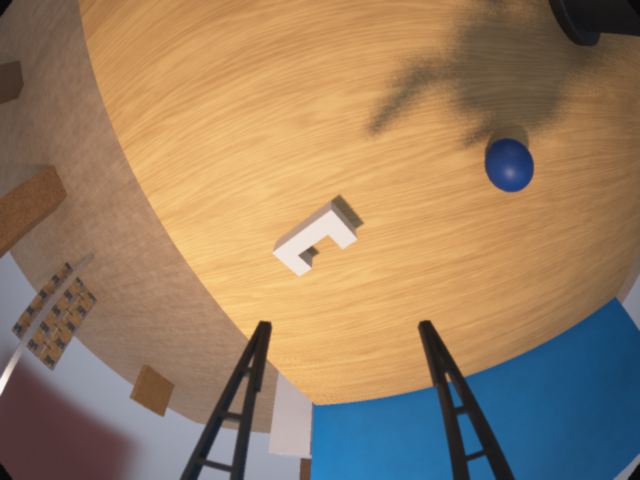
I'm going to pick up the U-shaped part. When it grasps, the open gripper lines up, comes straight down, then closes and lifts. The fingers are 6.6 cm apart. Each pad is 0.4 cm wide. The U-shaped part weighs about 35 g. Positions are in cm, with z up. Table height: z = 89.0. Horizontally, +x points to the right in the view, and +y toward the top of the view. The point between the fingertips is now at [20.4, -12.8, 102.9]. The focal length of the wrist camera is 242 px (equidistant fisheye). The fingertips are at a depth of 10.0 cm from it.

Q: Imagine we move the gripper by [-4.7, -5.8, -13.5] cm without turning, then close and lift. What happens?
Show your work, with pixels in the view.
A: Open fingertips: [258, 249] and [321, 251]
Their height above the table: 0.5 cm
Way in: clear.
The fingers overlap it by 1.5 cm from their tips.
Width at the pads: 2.4 cm
Once gripped, the pads press on it about 20° from head-on.
Weight: about 35 g
Center of mass: [311, 238], 2.7 cm horizontally from the middle of where it's gripped
The pads can hold that.
Answer: It's held firmly, and lifts cleanly.

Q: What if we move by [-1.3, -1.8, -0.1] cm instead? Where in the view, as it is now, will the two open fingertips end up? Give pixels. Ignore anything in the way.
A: [252, 341] and [384, 344]

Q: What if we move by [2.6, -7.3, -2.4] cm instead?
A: [328, 357] and [414, 353]
